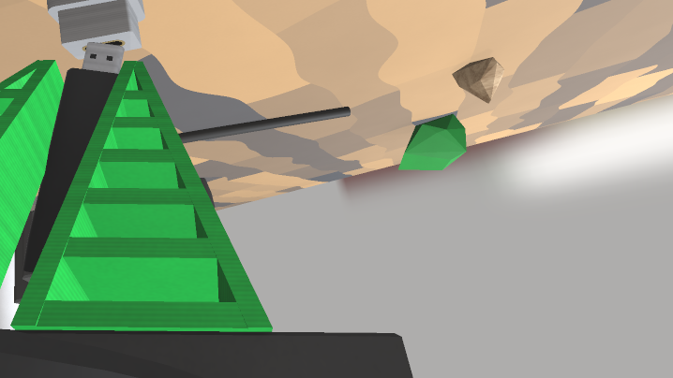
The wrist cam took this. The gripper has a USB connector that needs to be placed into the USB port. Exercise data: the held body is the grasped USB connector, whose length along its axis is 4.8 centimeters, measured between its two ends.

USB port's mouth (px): [103, 46]
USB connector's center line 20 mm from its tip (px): [87, 132]
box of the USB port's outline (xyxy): [84, 41, 122, 50]
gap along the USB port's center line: 1.4 mm
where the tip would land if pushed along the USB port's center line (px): [105, 39]
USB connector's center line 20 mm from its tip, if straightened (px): [118, 131]

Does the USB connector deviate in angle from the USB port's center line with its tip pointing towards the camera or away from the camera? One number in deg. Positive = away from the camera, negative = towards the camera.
-6

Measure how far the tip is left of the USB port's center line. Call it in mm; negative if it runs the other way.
-0.6

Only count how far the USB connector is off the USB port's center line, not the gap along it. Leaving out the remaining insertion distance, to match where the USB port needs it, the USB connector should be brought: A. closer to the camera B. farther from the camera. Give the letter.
B

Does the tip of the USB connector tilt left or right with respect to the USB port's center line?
right

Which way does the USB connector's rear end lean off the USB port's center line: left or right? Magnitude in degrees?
left, 18 degrees
